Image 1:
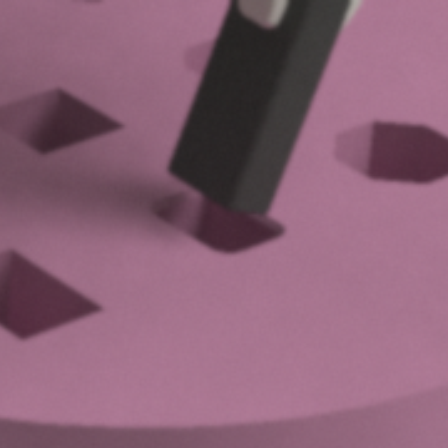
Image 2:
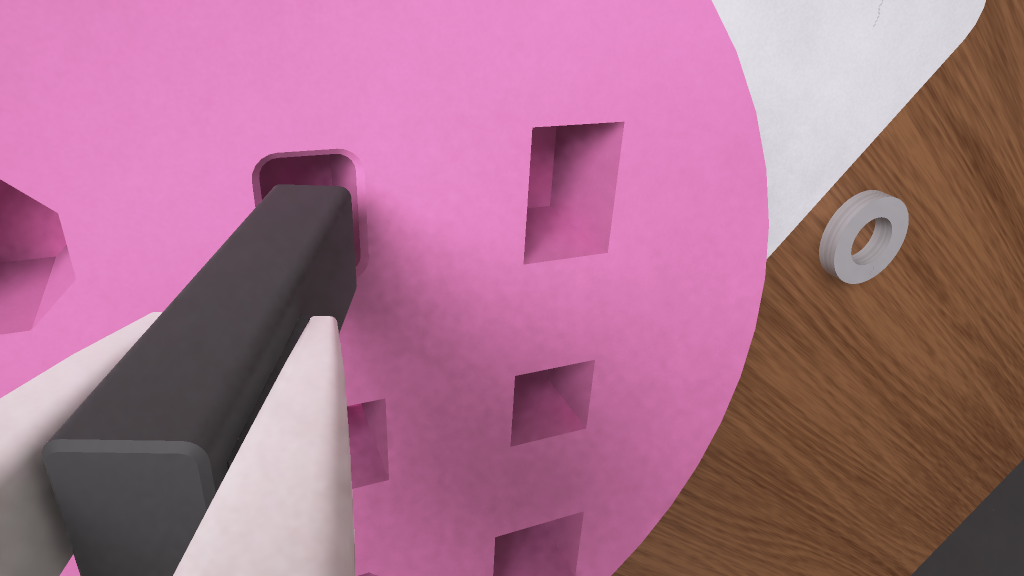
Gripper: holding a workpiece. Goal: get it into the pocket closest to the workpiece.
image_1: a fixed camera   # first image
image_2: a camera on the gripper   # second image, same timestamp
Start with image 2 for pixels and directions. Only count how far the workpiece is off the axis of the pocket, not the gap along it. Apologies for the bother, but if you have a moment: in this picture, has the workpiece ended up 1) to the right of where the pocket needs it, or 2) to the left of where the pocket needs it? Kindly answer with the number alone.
2

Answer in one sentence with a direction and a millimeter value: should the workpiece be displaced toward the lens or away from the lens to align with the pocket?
It should be displaced 1.2 mm toward the lens.

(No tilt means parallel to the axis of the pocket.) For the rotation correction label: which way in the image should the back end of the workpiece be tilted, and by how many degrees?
Right, 20°

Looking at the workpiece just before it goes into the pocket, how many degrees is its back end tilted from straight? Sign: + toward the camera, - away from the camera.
+8°

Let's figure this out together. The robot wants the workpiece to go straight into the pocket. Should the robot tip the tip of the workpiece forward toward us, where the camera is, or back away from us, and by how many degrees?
Forward toward us, 8 degrees.

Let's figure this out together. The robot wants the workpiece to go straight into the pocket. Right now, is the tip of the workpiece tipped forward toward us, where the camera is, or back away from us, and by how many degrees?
Back away from us, 8 degrees.
